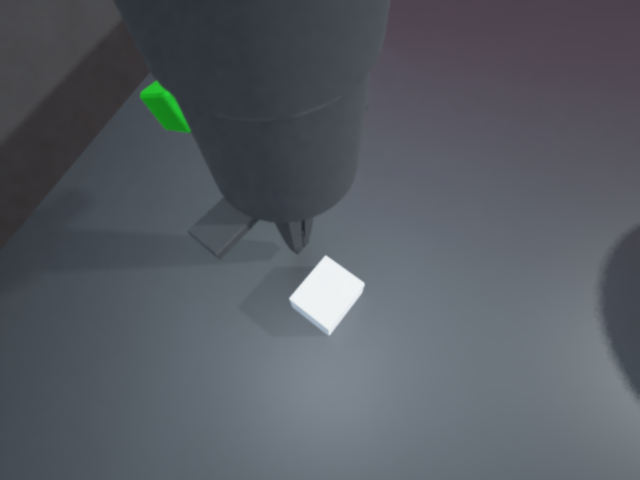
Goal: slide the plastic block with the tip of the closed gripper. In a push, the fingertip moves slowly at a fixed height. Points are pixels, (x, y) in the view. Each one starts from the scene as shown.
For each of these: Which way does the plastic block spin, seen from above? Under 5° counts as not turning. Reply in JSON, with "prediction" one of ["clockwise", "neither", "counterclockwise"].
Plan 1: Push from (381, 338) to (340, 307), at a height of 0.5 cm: {"prediction": "neither"}
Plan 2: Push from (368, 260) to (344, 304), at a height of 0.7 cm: {"prediction": "clockwise"}
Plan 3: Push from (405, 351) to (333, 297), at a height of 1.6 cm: {"prediction": "neither"}
